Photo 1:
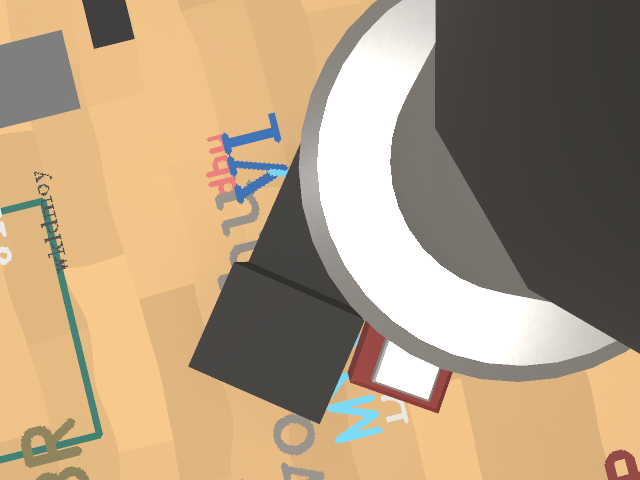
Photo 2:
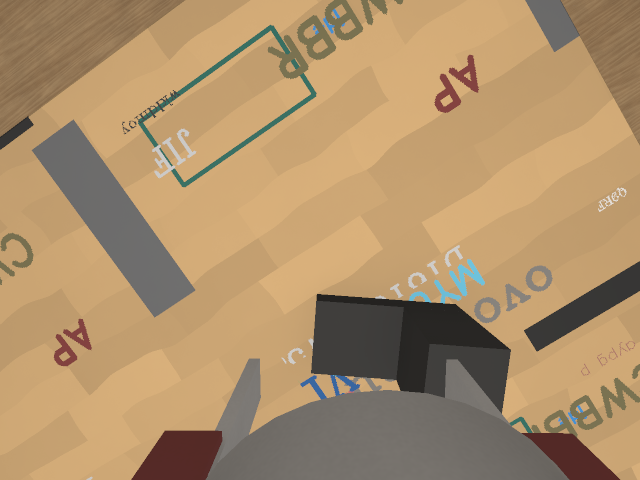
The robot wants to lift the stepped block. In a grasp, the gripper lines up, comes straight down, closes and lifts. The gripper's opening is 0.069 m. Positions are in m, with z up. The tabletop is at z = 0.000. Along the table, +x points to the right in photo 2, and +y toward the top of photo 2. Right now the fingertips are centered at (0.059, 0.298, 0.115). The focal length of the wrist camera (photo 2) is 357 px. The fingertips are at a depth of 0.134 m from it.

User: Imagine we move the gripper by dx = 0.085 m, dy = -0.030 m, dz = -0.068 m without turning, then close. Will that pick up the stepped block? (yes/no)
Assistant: no
